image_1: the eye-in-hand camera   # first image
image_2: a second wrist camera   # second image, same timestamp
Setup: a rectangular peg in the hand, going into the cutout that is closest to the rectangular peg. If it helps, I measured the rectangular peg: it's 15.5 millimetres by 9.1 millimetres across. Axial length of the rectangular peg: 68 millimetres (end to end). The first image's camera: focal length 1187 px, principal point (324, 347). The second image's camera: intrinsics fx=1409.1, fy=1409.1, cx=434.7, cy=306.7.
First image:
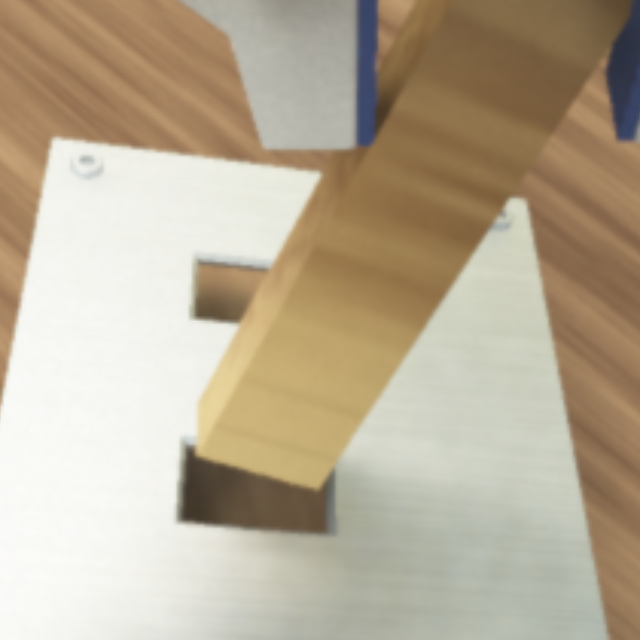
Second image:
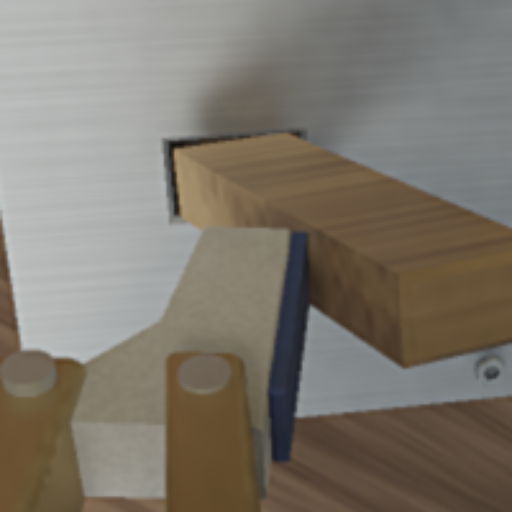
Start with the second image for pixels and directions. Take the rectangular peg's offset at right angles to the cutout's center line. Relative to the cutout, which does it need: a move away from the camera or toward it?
away

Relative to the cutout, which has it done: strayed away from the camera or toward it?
toward

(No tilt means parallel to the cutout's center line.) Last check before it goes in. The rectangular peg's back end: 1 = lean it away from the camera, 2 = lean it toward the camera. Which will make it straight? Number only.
1

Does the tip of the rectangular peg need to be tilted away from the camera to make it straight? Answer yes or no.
no

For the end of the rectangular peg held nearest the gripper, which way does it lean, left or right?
right

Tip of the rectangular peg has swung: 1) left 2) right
1

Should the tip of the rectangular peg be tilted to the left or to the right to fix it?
The tip should be tilted to the right.

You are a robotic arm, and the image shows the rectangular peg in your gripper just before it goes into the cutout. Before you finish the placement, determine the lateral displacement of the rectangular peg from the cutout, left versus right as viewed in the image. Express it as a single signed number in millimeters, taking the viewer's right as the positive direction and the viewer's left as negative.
-0.7 mm
